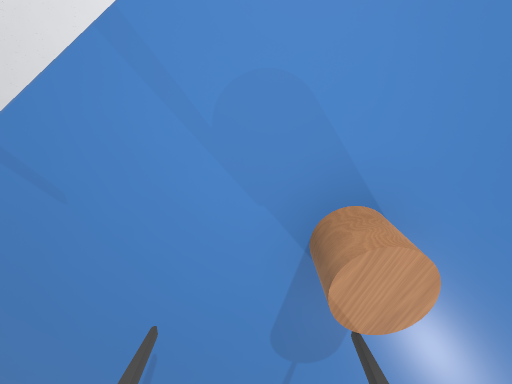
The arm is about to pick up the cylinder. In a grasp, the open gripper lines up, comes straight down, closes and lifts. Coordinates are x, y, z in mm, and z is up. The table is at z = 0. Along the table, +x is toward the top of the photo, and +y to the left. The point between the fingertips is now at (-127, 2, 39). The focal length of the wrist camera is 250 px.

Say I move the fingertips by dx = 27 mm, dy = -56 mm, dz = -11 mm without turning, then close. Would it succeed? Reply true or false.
true

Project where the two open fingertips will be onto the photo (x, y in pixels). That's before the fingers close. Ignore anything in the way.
(263, 273) and (456, 275)

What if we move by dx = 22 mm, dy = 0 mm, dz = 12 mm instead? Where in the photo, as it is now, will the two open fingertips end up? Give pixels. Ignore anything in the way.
(140, 316) and (367, 318)

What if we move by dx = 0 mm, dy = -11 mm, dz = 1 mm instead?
(177, 332) and (373, 334)

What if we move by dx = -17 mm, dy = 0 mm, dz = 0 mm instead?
(161, 352) and (347, 354)
